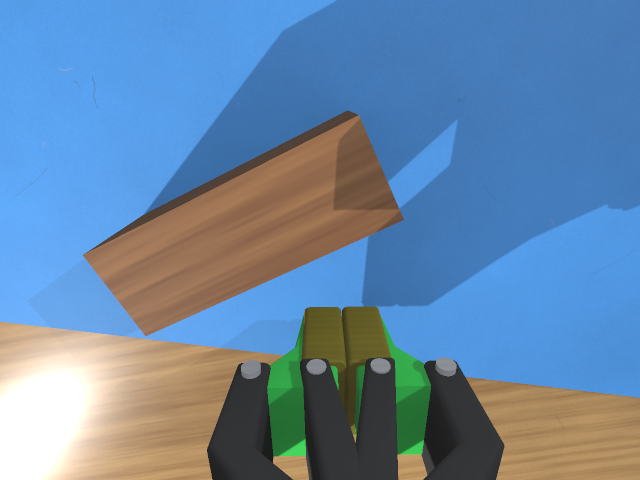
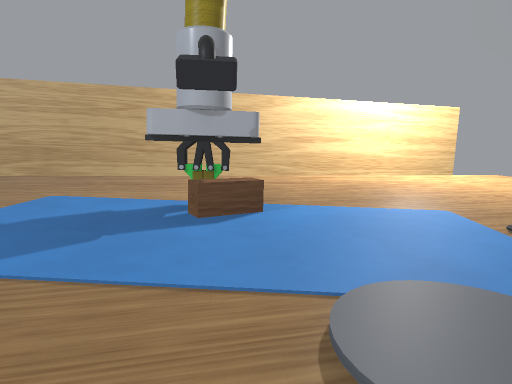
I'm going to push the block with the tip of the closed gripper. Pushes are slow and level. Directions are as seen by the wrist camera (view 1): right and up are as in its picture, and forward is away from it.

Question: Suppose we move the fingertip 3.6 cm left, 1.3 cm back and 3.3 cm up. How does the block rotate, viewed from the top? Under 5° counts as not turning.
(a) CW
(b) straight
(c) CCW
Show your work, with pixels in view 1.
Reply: The push goes from [341, 340] to [212, 233].
In view 1, it goes mostly left.
The center of mass is at [252, 216].
The push's line passes below the center of mass.
Pushing left, below the center of mass, turns it clockwise.
Answer: a
